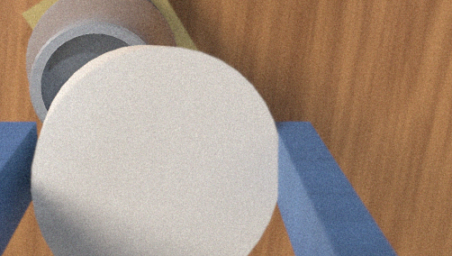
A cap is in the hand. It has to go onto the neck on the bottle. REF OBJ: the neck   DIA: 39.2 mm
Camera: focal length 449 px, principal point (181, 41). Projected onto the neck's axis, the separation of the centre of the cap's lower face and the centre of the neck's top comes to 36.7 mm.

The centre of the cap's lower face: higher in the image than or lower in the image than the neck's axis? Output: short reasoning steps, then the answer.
Leading end at (144, 145), neck at (96, 87)
Gap along the axis ≈ 36.7 mm
Pushed straight on, it lands at (141, 100)
Its miss has a component of 14.3 px toward the bottom of the picture
Scale that way ≈ 3.25 px/mm
Offset = 14.3 / 3.25 = 4.4 mm
So: lower
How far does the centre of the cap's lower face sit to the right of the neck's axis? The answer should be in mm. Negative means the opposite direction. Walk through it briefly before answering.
Leading end at (144, 145), neck at (96, 87)
Gap along the axis ≈ 36.7 mm
Pushed straight on, it lands at (141, 100)
Its miss has a component of 45.0 px to the right
Scale that way ≈ 3.36 px/mm
Offset = 45.0 / 3.36 = 13.4 mm
So: +13.4
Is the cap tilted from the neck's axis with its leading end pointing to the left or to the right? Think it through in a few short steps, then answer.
Leading end at (144, 145)
20 mm back along its center line: (162, 171)
If it were straight, that would be at (148, 186)
The difference has a component of 14.9 px to the right
At about 5.61 px/mm, that's 14.9 / 5.61 = 2.7 mm
Its tail end leans asin(2.7 / 20) = 8° that way, so its leading end points to the left
So: left
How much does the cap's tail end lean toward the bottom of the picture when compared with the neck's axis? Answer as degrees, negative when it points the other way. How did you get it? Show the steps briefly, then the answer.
Leading end at (144, 145)
20 mm back along its center line: (162, 171)
If it were straight, that would be at (148, 186)
The difference has a component of 13.9 px toward the top of the picture
At about 5.3 px/mm, that's 13.9 / 5.3 = 2.6 mm
Its tail end leans asin(2.6 / 20) = 7° that way, so its leading end points toward the bottom of the picture
So: -7
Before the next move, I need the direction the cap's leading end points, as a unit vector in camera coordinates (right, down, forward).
[-0.24, -0.01, 0.97]
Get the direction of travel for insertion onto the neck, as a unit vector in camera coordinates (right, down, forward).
[-0.11, -0.14, 0.98]
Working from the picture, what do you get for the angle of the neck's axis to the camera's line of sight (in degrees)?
15°
